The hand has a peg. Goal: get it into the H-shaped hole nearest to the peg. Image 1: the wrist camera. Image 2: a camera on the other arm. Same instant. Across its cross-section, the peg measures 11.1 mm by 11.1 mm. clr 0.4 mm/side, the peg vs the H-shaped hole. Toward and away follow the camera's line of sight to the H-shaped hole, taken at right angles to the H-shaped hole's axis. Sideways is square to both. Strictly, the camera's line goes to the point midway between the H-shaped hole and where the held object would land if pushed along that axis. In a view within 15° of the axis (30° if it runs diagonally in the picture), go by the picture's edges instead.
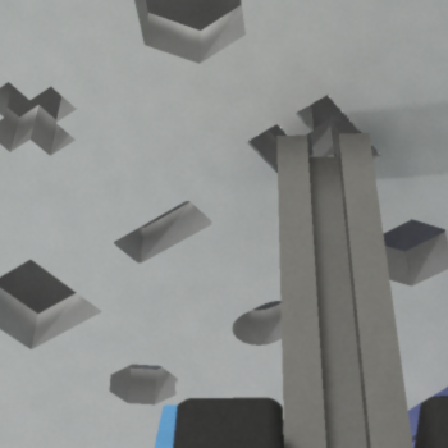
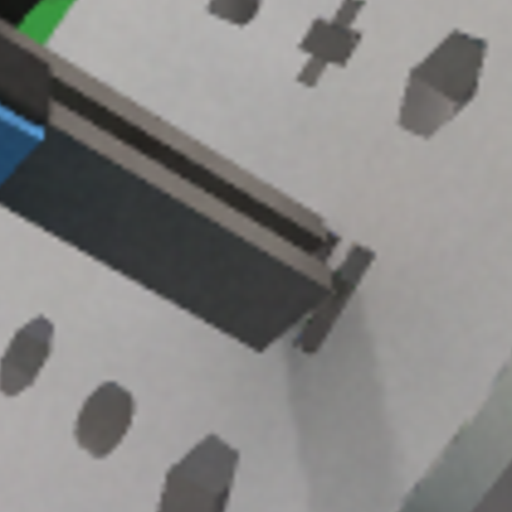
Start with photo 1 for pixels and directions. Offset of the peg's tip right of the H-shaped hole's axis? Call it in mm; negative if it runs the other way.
0.8

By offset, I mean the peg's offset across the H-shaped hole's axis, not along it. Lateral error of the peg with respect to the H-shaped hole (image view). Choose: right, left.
Right

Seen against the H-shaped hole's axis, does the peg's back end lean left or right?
left

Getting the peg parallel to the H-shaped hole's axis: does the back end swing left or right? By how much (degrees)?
right, 2°

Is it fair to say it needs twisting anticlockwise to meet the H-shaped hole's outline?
Yes

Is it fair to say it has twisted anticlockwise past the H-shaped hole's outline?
No

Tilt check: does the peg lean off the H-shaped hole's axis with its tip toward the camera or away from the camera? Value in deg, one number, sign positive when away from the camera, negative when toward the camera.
-1
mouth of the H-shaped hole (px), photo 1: (314,148)
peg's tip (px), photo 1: (322,168)
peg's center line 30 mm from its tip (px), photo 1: (338,374)
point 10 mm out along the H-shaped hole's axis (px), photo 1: (320,203)
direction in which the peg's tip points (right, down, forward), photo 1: [-0.02, -0.66, 0.75]
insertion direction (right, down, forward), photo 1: [-0.05, -0.65, 0.76]
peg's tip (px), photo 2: (292,285)
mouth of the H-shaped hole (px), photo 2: (317,289)
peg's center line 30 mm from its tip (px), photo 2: (62,149)
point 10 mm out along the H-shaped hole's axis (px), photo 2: (246,246)
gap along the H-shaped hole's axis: 3.1 mm
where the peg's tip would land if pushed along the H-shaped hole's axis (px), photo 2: (314,298)
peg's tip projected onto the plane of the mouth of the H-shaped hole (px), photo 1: (320,152)
